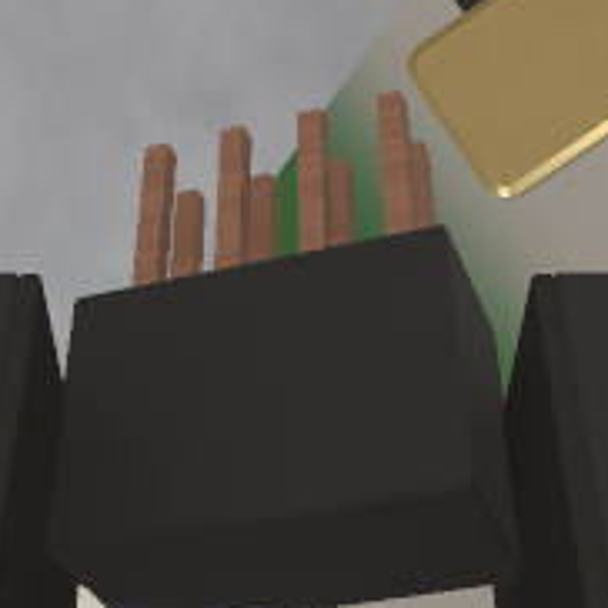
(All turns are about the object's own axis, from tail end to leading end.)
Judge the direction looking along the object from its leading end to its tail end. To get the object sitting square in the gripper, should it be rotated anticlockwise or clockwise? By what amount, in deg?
19.3° anticlockwise
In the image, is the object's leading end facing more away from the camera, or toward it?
Away
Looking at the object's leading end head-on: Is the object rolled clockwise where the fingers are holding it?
Yes
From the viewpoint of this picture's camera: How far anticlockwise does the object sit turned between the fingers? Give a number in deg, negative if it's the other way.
19.3
